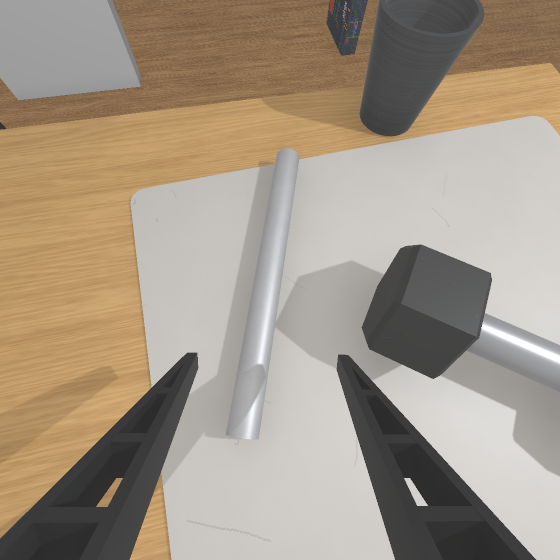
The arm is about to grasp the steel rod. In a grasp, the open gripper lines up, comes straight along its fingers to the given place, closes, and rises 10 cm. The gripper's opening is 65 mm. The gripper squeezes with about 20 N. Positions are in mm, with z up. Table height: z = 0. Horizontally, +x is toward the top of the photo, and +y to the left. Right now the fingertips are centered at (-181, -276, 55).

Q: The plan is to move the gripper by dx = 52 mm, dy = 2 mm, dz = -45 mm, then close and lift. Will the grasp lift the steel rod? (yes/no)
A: yes
